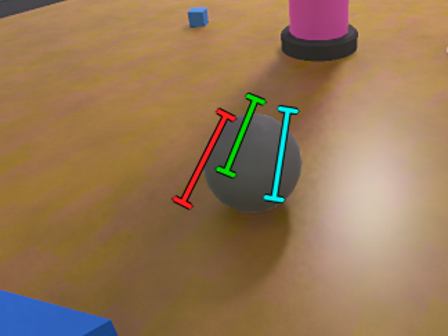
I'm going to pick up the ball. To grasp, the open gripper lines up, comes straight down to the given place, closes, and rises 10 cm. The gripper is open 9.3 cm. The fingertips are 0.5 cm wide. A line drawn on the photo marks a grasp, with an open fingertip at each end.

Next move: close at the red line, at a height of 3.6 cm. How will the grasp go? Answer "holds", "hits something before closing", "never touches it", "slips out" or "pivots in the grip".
slips out
